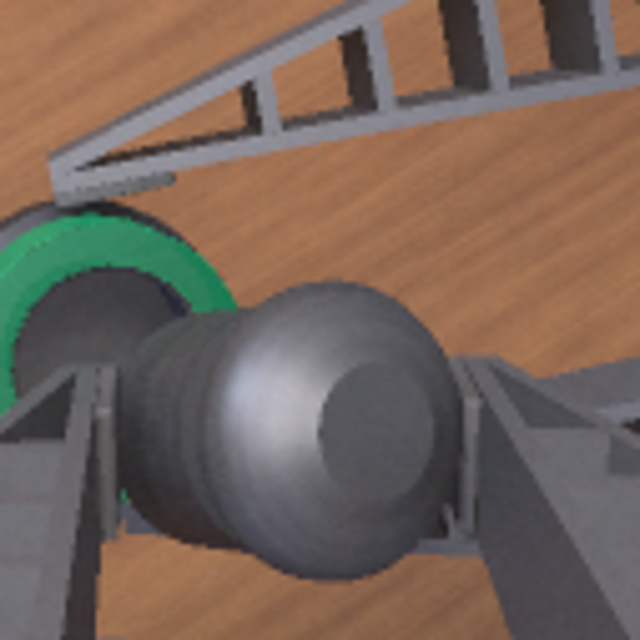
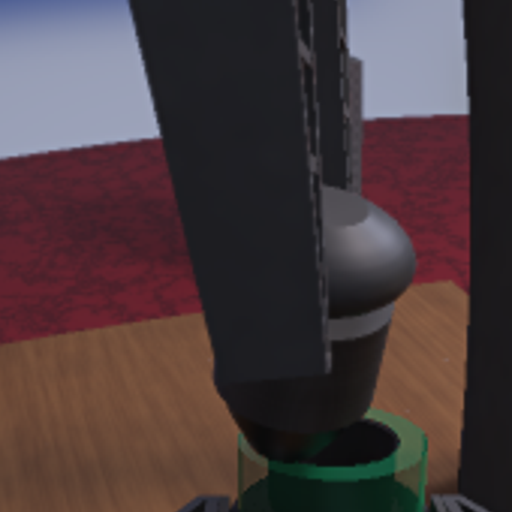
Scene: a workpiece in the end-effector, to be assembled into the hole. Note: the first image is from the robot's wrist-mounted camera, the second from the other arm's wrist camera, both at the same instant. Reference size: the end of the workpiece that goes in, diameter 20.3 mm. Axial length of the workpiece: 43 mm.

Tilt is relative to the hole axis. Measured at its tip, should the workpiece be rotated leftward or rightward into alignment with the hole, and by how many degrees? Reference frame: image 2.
Rightward, 7.7°
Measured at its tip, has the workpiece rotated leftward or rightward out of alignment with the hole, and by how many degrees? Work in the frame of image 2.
Leftward, 7.7°
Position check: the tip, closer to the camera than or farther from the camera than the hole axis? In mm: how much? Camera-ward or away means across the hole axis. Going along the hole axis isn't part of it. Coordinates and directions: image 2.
4.8 mm closer
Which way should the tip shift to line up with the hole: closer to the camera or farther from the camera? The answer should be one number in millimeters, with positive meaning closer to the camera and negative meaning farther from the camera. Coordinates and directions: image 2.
-4.8
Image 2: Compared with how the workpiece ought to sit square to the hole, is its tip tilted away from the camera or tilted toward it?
Away from the camera
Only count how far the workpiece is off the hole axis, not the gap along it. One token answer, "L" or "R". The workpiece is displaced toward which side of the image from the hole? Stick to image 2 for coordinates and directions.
L
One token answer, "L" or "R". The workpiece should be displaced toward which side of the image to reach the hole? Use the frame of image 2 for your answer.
R
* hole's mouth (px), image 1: [110, 365]
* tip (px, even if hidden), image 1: [166, 429]
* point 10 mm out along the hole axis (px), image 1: [128, 380]
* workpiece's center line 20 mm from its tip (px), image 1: [254, 430]
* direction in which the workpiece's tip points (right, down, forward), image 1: [-0.44, -0.01, 0.90]
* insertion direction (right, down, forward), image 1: [-0.21, -0.20, 0.96]
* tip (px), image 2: [283, 437]
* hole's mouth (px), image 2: [332, 438]
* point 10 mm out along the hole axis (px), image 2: [334, 382]
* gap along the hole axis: 2.0 mm
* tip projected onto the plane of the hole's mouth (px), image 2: [283, 449]
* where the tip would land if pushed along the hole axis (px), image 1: [162, 426]
